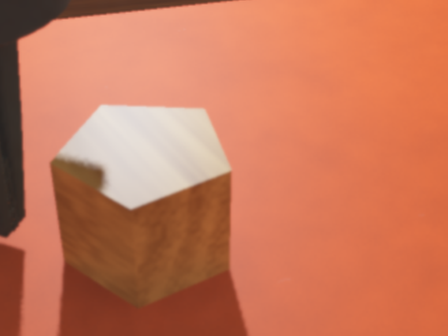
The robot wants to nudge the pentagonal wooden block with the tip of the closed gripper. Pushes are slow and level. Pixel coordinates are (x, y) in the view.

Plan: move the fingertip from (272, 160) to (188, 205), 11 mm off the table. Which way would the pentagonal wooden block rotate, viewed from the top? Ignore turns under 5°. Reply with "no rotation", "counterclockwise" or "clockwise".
no rotation
